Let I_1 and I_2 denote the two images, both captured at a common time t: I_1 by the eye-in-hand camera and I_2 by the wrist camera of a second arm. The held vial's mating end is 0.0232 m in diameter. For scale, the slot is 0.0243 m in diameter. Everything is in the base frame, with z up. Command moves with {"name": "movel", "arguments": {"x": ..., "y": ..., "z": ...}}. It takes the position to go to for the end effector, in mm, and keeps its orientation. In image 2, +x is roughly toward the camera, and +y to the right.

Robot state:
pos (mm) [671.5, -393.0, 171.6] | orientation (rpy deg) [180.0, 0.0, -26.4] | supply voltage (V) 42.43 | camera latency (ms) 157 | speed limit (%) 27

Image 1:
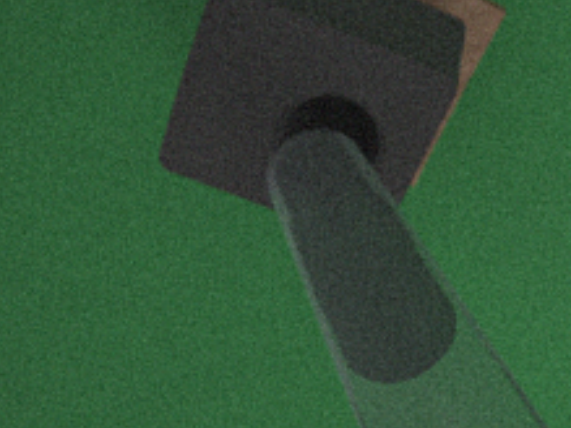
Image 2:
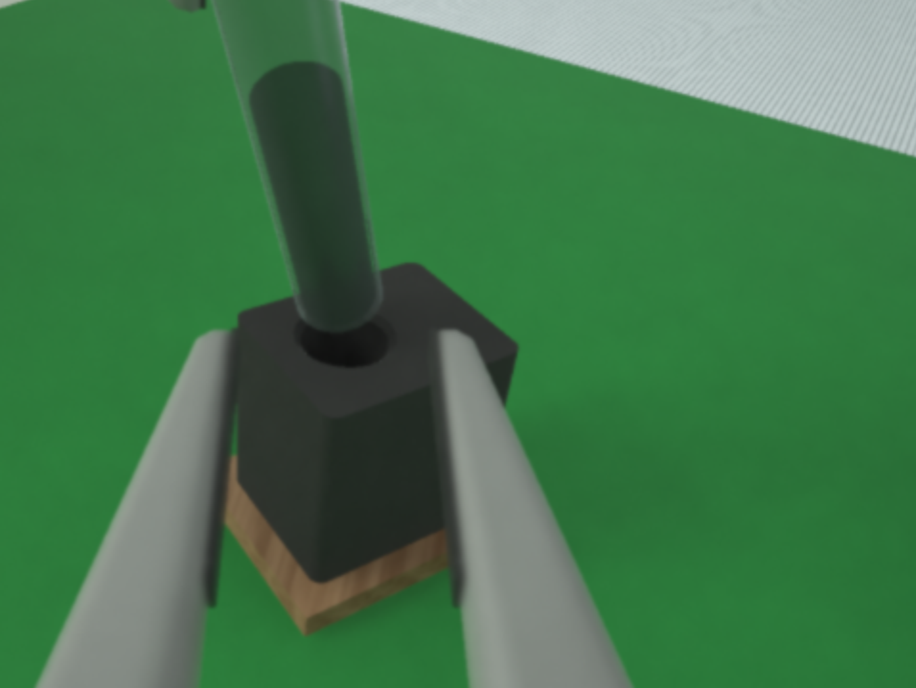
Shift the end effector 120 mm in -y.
{"name": "movel", "arguments": {"x": 671.5, "y": -513.0, "z": 171.6}}
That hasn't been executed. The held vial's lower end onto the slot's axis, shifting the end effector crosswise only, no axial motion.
{"name": "movel", "arguments": {"x": 674.7, "y": -390.6, "z": 171.6}}
